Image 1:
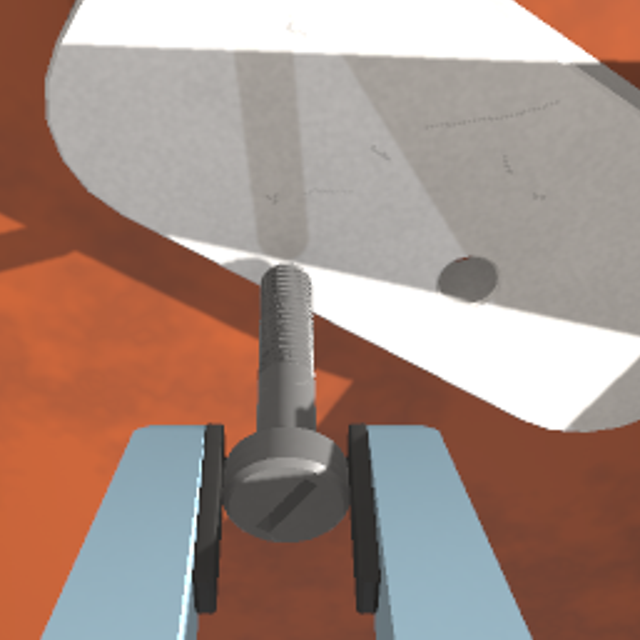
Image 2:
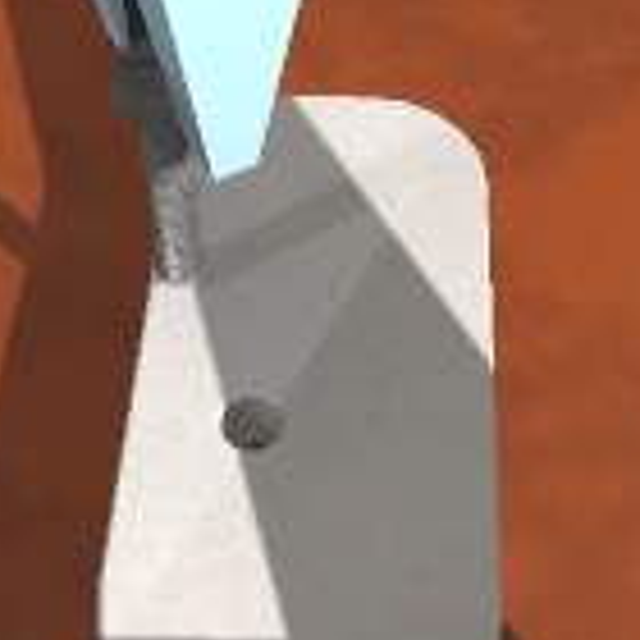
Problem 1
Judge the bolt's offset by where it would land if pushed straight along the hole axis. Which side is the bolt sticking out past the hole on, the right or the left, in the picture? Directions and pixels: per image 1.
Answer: left
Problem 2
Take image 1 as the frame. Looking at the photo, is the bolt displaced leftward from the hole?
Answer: Yes
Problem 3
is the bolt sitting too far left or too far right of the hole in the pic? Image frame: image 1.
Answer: too far left
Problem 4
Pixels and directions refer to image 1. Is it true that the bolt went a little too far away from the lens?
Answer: No
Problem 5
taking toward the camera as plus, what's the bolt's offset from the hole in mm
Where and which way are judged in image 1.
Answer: +4.6 mm
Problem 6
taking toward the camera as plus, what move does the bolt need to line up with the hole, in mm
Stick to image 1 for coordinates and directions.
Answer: -4.6 mm
